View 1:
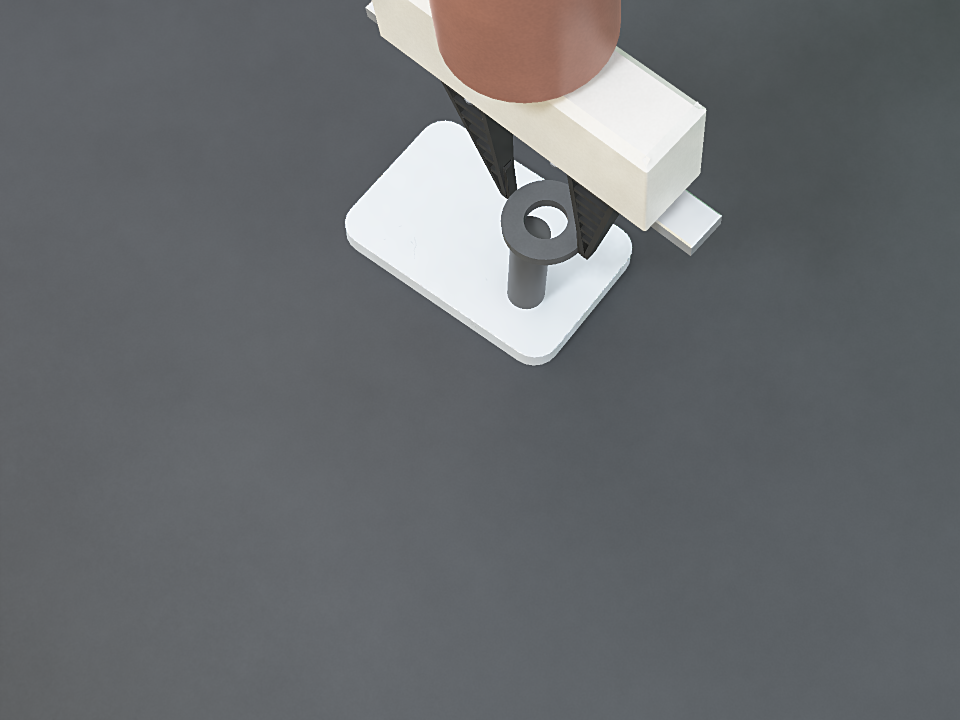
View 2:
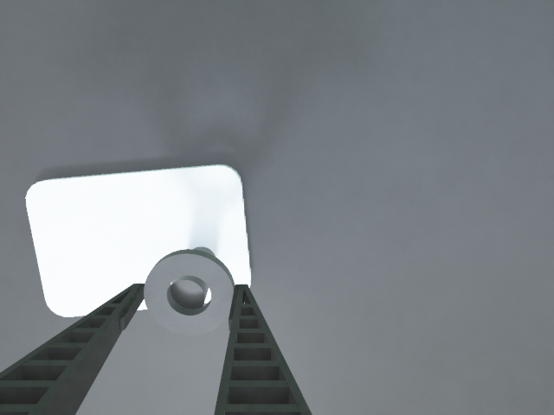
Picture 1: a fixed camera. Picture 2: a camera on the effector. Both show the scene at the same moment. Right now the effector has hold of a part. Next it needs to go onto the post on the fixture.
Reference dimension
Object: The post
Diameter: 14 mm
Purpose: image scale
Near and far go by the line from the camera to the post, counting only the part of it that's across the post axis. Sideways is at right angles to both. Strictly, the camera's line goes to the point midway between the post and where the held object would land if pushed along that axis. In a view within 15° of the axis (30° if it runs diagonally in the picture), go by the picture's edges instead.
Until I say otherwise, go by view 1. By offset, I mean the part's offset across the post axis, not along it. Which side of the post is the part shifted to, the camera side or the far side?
The far side, 1.8 mm.
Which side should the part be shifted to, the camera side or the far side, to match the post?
The camera side, 1.8 mm.
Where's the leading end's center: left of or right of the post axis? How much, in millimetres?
5.0 mm right
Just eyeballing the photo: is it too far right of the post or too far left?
It's too far right.
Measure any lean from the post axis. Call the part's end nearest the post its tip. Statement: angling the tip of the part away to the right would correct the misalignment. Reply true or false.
false
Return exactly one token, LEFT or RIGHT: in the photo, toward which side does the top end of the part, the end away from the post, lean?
LEFT
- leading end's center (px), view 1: [546, 225]
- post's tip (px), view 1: [530, 233]
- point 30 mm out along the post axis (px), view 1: [534, 187]
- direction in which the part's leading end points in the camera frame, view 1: [0.08, 0.39, 0.92]
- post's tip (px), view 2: [185, 298]
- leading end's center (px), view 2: [191, 289]
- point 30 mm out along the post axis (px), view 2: [166, 340]
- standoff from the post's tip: 3.1 mm
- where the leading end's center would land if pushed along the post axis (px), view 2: [193, 286]
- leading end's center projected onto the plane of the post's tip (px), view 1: [545, 230]
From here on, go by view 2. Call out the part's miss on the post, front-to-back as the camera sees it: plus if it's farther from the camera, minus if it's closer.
-5.3 mm
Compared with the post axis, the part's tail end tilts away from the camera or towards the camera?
away
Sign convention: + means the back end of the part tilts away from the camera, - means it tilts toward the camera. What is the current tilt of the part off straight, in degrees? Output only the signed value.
+5.5
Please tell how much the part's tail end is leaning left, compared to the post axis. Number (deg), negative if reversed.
0.0
